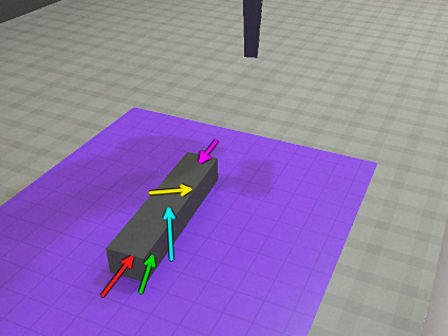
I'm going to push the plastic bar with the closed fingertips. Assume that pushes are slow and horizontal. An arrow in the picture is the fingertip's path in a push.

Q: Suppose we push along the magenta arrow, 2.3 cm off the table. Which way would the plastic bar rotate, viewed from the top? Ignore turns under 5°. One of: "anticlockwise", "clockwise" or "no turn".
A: no turn
